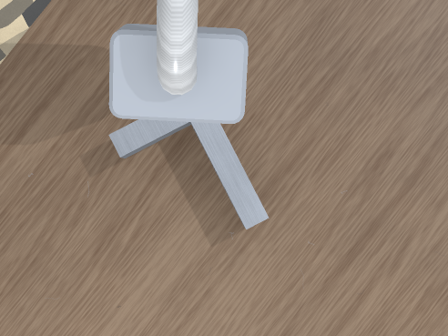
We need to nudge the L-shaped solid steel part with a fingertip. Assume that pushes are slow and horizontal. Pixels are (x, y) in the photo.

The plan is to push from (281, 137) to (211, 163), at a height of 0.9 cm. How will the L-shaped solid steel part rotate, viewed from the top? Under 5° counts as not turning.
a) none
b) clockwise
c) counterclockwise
b
